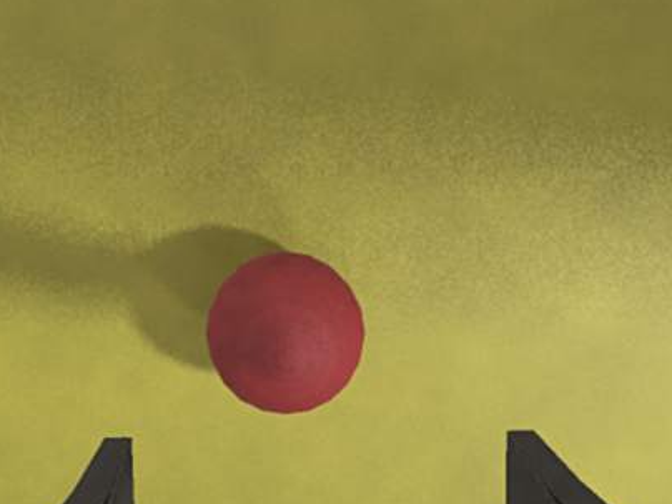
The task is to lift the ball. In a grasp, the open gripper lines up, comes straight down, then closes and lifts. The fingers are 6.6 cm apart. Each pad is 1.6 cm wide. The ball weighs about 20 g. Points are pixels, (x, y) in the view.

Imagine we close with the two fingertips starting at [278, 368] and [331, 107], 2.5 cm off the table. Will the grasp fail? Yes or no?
Yes
